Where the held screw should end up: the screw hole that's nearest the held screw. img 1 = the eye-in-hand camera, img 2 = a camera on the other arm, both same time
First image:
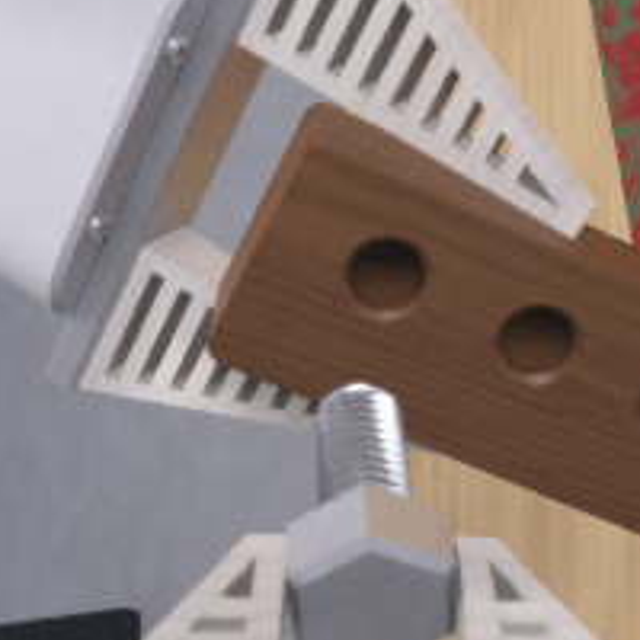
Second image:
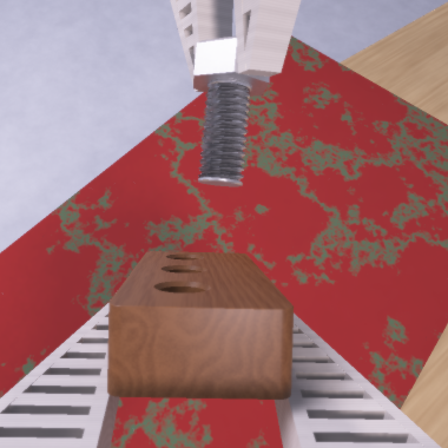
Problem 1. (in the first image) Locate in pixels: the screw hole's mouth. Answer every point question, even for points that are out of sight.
(386, 279)

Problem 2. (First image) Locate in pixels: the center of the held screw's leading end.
(358, 417)

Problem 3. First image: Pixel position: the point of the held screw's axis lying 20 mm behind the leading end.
(366, 519)

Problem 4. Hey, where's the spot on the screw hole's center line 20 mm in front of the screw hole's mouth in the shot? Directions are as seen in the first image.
(392, 342)

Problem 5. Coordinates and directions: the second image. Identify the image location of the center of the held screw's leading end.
(220, 183)

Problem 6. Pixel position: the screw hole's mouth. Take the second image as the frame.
(182, 286)

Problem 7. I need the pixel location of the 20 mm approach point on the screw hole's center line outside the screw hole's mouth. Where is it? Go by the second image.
(184, 209)

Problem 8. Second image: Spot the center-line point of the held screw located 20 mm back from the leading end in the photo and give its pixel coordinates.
(227, 107)

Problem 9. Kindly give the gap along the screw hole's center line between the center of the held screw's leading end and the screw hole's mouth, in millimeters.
26.7

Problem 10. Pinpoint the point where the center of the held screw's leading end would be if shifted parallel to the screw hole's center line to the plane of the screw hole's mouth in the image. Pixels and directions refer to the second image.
(217, 288)

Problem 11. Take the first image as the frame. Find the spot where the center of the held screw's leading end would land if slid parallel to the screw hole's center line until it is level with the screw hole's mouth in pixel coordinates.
(356, 324)

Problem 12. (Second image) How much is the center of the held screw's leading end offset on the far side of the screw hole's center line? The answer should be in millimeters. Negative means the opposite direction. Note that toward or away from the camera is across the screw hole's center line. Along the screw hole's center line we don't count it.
-0.5

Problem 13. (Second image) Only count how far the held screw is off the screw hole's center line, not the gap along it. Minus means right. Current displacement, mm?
-9.0 mm

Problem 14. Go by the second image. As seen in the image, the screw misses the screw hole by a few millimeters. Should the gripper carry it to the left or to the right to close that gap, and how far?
To the left, 9.0 mm

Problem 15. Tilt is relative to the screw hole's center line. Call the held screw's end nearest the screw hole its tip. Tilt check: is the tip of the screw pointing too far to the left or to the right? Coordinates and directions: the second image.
left

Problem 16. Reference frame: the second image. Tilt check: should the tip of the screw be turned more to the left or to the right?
right

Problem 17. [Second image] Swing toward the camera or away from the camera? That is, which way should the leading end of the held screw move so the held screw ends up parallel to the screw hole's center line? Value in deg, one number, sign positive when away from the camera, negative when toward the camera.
+4.4

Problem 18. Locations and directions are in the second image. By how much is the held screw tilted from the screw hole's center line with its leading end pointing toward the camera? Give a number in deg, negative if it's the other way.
+4.4

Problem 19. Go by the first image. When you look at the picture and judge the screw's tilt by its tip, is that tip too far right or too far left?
The tip is too far left.

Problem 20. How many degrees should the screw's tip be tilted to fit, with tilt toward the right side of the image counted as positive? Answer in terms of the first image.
1.7°

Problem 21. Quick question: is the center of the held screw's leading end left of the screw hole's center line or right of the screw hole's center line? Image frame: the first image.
Left
